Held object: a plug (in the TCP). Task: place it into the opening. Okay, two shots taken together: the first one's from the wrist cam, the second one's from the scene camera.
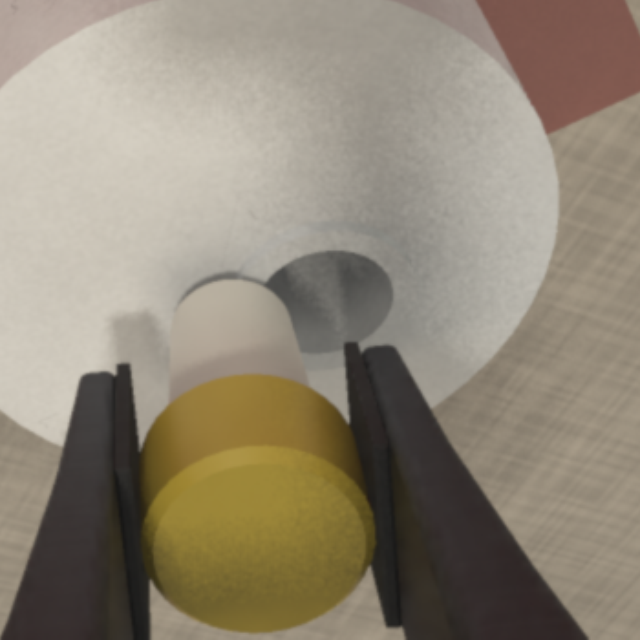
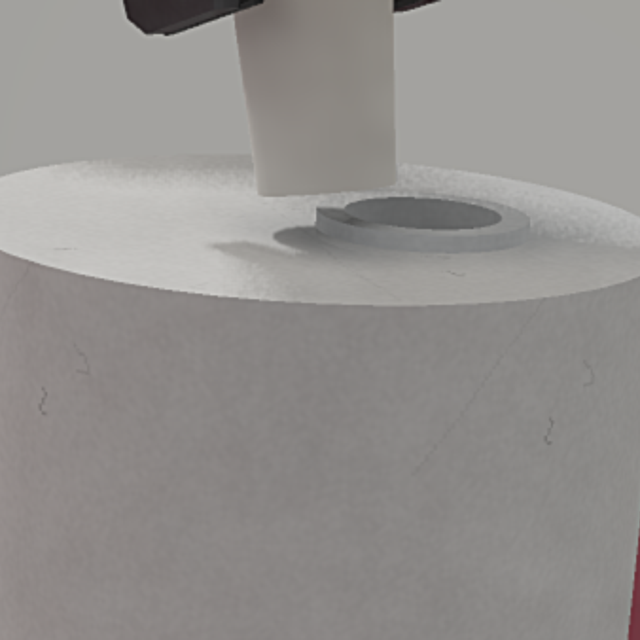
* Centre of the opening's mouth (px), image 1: (325,303)
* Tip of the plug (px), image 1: (230,331)
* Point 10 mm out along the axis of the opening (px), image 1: (344,373)
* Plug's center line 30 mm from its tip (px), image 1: (258,539)
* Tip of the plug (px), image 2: (326,189)
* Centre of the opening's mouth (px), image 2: (423,213)
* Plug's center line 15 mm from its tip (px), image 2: (314,22)
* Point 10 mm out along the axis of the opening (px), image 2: (431,106)
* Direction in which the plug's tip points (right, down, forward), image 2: [0.08, 0.97, 0.24]
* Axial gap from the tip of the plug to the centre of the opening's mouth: 3 mm
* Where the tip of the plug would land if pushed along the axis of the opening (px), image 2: (325,218)
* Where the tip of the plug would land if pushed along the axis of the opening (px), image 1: (227,312)
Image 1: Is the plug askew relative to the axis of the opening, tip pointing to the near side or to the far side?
Far side
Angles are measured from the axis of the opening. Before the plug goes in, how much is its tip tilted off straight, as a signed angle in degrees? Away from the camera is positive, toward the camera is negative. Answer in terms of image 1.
+10.4°
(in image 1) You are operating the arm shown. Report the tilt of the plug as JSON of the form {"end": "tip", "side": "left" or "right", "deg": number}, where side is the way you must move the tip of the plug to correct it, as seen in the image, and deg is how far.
{"end": "tip", "side": "left", "deg": 1.6}
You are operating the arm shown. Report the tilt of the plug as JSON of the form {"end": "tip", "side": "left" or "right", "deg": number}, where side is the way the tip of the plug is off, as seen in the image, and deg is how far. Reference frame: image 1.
{"end": "tip", "side": "right", "deg": 1.6}
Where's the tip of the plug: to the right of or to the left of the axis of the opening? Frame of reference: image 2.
Left
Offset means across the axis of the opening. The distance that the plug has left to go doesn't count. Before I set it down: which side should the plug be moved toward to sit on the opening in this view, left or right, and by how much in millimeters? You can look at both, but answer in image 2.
Right, 9 millimeters
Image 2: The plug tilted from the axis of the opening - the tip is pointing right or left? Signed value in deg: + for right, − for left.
8.0
